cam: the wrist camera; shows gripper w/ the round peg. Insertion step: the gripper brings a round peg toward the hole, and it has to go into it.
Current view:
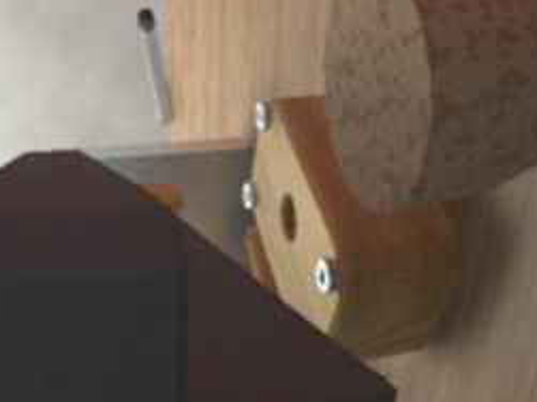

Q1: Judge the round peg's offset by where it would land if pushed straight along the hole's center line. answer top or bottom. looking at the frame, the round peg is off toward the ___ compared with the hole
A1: top
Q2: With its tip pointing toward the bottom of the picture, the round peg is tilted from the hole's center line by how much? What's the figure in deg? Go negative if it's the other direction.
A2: +1.9
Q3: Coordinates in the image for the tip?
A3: (180, 199)
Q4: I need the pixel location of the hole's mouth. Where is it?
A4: (288, 217)
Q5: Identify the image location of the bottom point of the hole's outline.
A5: (290, 241)
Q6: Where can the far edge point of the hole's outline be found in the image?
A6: (281, 218)
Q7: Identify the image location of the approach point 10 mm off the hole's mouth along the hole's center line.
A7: (241, 222)
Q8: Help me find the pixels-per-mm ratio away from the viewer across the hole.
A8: 1.4
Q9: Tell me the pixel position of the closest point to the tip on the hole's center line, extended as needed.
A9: (182, 227)
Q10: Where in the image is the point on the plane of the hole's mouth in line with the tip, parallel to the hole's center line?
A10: (285, 190)
